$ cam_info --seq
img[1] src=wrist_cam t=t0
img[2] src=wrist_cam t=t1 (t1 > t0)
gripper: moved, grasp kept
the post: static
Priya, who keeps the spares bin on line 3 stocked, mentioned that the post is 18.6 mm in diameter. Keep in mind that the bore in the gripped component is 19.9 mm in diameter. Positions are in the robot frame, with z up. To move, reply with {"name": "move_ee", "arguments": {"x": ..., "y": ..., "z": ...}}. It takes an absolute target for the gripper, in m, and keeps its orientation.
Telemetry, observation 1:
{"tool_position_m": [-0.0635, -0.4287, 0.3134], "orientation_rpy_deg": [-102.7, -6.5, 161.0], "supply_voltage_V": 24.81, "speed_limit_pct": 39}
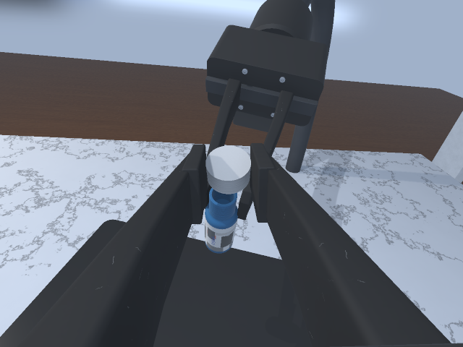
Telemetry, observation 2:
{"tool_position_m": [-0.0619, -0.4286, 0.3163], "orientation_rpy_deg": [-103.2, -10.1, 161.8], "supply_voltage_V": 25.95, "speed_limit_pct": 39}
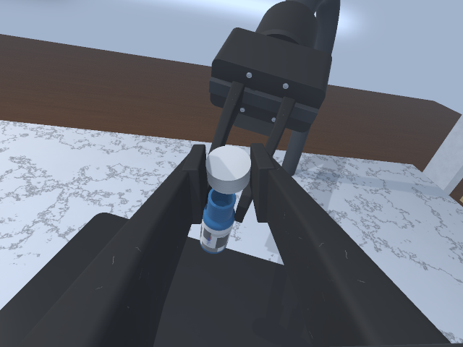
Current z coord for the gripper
0.3163 m
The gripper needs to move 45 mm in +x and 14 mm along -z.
{"name": "move_ee", "arguments": {"x": -0.0169, "y": -0.4286, "z": 0.3023}}
